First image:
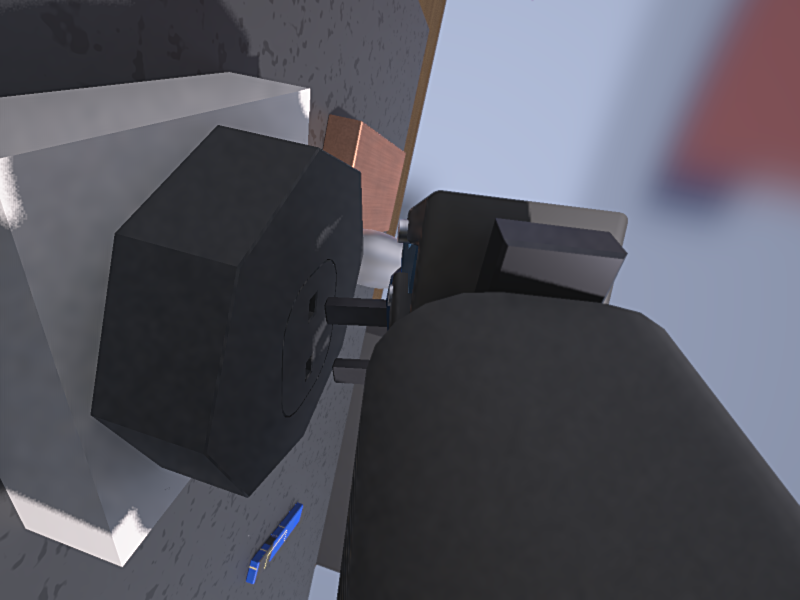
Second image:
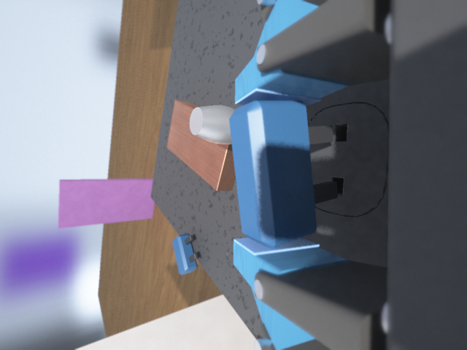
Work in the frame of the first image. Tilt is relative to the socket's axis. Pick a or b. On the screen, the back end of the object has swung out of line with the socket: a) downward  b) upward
b
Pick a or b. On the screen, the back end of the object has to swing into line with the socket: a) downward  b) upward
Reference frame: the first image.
a
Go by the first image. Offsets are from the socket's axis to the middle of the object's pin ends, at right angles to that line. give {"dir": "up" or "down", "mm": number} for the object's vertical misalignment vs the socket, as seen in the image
{"dir": "up", "mm": 1}
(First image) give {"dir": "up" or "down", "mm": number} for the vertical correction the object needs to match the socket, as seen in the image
{"dir": "down", "mm": 1}
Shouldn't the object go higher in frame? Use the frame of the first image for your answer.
No
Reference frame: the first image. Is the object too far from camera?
No
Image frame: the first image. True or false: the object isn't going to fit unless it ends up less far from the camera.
False
